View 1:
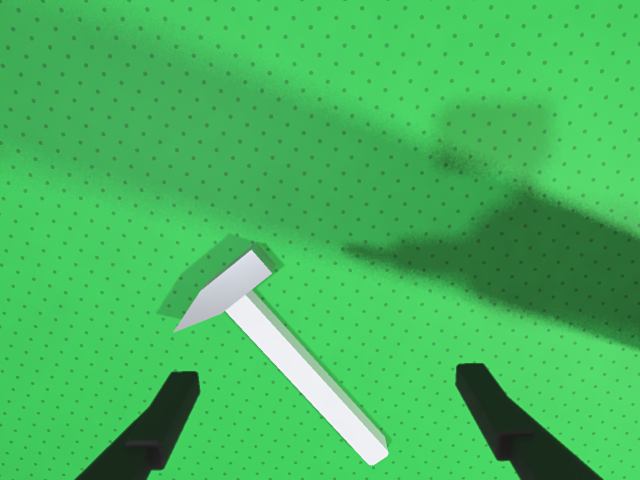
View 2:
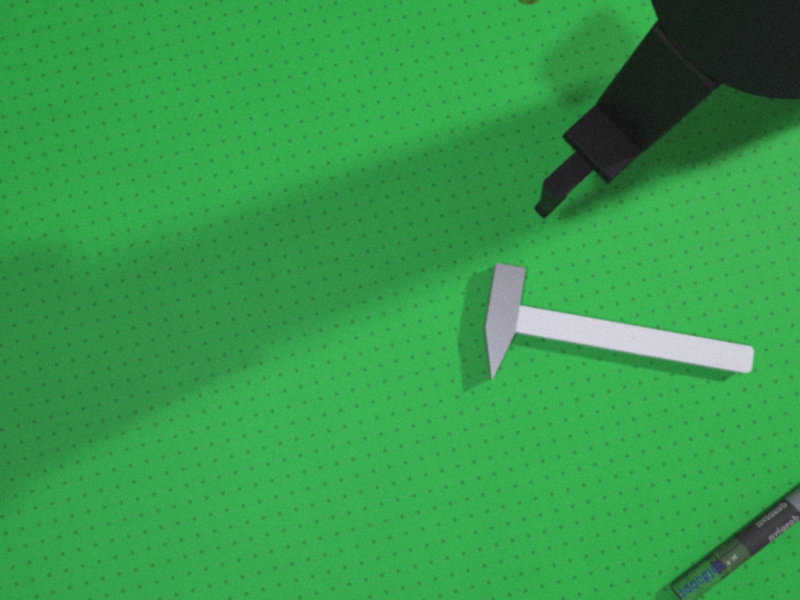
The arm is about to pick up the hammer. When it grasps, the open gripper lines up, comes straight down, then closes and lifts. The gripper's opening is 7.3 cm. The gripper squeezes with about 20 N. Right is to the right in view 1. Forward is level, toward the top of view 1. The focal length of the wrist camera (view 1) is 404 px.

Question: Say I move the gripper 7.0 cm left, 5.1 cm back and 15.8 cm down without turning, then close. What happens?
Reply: It's held firmly, and lifts cleanly.
